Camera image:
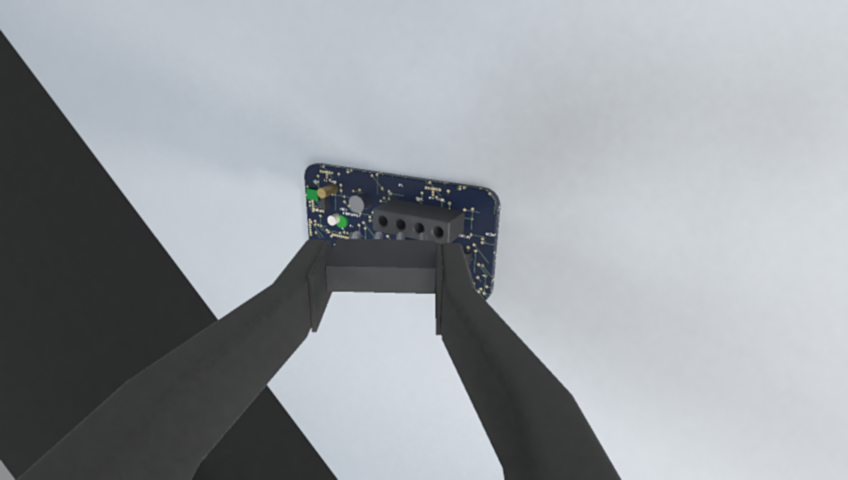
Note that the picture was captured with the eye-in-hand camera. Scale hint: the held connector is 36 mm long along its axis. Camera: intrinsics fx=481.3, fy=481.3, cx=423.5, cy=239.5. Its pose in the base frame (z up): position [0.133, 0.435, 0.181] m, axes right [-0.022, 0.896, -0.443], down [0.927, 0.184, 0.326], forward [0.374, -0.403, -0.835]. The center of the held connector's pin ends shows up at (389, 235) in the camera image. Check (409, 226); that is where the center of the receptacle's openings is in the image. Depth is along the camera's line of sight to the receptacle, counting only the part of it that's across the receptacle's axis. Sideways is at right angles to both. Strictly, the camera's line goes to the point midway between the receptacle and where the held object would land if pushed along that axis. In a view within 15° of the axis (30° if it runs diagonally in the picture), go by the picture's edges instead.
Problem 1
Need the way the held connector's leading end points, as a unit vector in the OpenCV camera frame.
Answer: [0.01, -0.38, 0.93]
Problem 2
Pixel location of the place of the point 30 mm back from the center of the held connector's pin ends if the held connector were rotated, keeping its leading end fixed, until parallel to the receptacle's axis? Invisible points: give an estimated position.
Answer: (342, 266)
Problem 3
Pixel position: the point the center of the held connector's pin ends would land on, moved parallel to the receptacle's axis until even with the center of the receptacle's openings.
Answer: (404, 226)
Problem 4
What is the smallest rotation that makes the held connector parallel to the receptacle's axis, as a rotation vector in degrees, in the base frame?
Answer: [26, 0, 0]
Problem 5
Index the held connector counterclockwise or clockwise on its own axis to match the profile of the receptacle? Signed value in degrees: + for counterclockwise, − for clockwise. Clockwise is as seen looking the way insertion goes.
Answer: 0
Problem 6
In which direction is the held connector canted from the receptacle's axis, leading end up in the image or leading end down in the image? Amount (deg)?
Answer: Up, 16°
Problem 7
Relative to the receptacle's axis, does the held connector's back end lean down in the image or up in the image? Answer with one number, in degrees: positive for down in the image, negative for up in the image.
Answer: 16
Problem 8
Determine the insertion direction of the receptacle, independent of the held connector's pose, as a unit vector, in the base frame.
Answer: [0.00, 0.00, -1.00]
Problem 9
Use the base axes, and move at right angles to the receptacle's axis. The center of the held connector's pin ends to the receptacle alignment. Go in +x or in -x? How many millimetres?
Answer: -x, 0.4 mm
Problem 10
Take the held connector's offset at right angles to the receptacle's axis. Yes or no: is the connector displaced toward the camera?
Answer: No
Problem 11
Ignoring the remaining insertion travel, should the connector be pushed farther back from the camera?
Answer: No.
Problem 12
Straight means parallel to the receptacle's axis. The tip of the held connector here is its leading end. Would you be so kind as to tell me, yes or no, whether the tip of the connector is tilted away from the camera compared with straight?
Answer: Yes
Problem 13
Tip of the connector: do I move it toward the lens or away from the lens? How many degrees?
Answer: Toward the lens, 20°
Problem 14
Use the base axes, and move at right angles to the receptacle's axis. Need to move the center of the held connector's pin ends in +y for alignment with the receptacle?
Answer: Yes
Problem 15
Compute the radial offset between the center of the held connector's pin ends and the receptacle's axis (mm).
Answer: 2.2 mm
